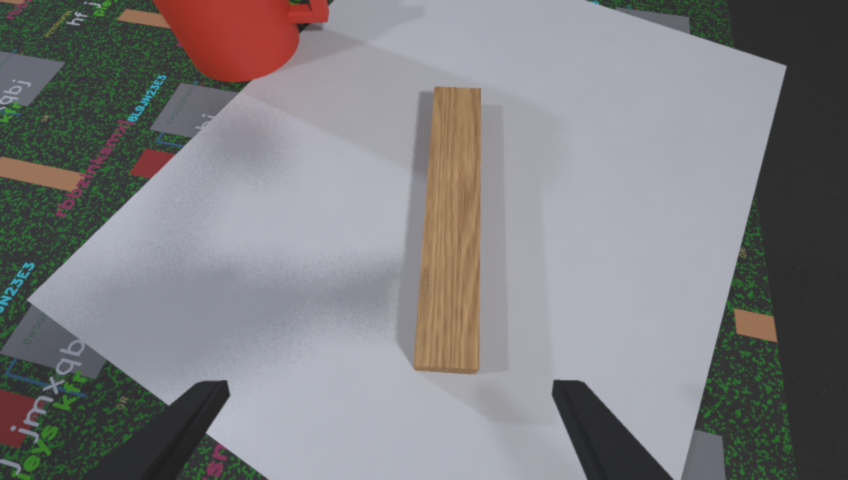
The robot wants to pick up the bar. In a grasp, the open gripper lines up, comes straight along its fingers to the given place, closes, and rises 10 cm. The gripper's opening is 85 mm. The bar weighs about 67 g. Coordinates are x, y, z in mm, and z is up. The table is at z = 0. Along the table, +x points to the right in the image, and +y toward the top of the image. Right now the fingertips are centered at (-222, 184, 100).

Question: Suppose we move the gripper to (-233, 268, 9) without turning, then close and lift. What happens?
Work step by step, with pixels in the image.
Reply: Open fingertips: (316, 242) and (466, 242)
Their height above the table: 9 mm
Way in: a finger hits the bar at (472, 258).
Answer: A finger hits the bar on the way in.

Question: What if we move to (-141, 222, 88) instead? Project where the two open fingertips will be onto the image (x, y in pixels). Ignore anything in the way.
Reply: (513, 268) and (771, 267)

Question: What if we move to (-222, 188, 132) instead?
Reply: (160, 347) and (595, 346)

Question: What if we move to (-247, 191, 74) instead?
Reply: (195, 371) and (449, 370)

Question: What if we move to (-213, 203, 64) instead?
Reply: (309, 340) and (540, 339)

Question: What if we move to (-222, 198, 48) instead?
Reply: (296, 361) and (509, 361)

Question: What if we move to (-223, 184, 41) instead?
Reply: (295, 400) and (507, 399)

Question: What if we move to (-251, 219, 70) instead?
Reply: (210, 292) and (437, 291)

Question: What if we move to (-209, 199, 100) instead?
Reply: (288, 329) and (592, 328)
